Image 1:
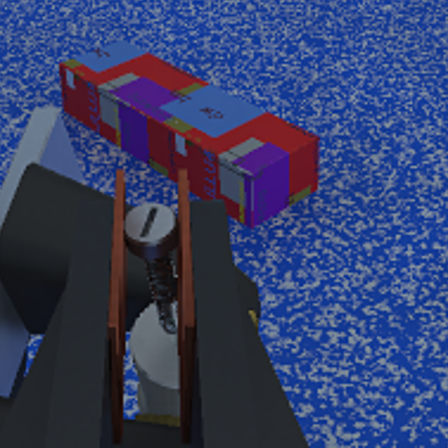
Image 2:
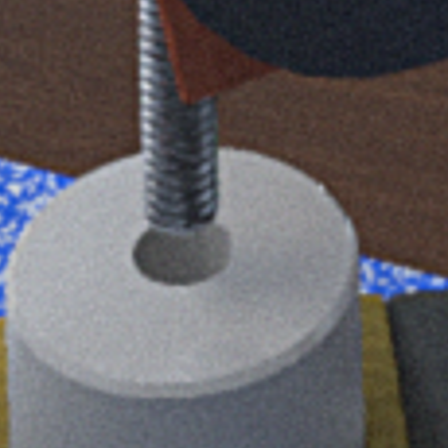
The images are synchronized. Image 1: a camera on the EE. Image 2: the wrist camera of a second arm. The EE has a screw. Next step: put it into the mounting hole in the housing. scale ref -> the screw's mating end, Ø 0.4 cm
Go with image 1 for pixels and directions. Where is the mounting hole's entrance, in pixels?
(189,336)

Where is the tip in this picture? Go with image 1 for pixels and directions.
(173,324)

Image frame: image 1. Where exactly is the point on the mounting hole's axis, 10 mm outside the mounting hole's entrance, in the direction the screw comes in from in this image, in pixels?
(181,300)

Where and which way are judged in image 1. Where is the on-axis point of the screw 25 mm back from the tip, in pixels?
(149,222)

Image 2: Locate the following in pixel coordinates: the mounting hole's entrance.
(183,249)

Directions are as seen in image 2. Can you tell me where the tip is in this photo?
(182,212)

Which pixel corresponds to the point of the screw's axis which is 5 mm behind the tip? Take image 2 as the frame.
(179,118)

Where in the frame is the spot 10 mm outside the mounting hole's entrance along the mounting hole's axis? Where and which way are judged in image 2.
(177,67)

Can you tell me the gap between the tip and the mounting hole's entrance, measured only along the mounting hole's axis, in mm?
3.4 mm

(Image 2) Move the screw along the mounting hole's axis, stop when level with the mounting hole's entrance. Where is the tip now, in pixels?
(184,276)

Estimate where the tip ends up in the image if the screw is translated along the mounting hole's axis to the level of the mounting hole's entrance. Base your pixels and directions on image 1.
(176,336)

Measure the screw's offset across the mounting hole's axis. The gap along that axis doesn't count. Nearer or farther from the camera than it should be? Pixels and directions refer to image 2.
nearer

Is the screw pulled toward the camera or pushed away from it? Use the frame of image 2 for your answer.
pulled
